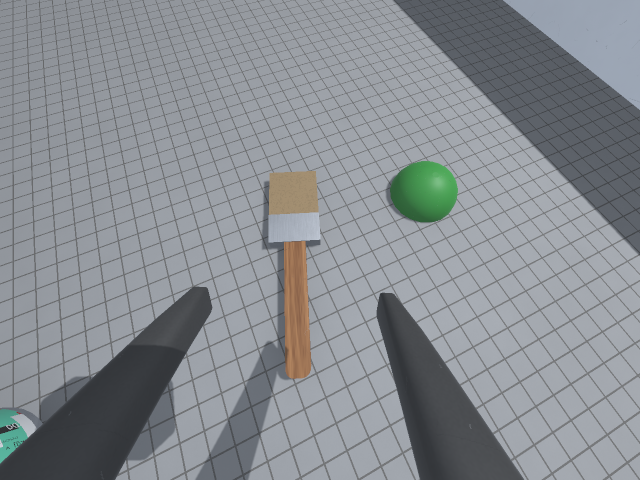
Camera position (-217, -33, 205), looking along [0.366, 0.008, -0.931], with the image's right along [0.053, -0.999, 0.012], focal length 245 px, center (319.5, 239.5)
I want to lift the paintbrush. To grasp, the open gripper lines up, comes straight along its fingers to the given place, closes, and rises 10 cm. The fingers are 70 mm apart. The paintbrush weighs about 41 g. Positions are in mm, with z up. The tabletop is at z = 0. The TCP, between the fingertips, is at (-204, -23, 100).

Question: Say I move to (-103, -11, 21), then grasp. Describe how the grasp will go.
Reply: The fingers miss it, and close on air.
